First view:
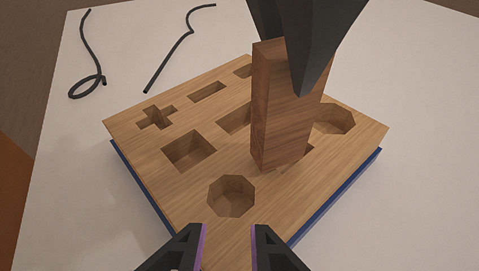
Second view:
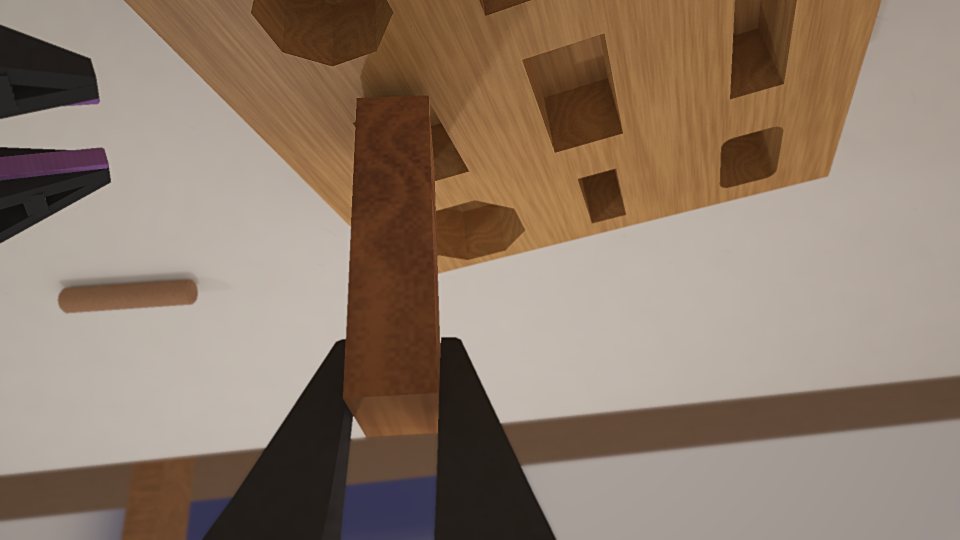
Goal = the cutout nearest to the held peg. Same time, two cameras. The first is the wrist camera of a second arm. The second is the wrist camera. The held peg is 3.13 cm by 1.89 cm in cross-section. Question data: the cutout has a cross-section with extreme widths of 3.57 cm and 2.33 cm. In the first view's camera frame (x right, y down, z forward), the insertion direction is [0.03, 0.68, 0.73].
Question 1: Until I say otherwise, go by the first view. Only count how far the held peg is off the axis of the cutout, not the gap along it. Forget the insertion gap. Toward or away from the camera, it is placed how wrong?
Too much toward the camera
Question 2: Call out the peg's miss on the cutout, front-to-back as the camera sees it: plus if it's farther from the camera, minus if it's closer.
-9.9 mm
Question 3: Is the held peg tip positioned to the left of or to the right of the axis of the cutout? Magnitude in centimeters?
0.71 cm left
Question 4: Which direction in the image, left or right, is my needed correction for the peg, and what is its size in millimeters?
Right, 7.1 mm
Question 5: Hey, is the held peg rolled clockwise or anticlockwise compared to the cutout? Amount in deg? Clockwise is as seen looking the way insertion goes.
19 degrees clockwise
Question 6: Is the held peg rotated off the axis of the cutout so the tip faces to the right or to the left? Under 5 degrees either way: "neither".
neither
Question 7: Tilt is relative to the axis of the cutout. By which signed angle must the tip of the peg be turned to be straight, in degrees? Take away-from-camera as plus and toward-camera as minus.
-2°
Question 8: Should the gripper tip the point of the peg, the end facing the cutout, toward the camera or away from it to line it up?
Toward the camera
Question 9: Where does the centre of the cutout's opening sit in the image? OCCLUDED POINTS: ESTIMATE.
(286, 150)
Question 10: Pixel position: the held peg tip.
(275, 155)
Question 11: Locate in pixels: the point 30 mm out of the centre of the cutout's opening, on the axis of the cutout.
(292, 121)
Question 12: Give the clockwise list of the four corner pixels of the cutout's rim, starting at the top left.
(258, 154), (290, 130), (314, 147), (282, 174)
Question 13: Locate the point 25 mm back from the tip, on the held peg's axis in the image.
(279, 131)
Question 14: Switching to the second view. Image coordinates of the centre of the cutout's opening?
(414, 148)
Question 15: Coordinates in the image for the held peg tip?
(398, 136)
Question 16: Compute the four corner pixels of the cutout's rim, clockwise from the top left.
(352, 123), (427, 98), (469, 171), (404, 190)
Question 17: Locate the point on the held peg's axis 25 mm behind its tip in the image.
(398, 208)
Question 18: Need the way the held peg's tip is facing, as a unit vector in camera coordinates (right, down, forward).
[-0.06, -0.87, 0.48]
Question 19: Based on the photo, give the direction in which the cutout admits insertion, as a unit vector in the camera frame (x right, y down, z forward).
[-0.10, -0.87, 0.48]
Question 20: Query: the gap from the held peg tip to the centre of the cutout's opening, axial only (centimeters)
0.49
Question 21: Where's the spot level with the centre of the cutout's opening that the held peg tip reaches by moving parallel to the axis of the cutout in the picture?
(398, 123)
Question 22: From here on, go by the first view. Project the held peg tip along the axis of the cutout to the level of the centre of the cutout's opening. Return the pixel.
(275, 159)
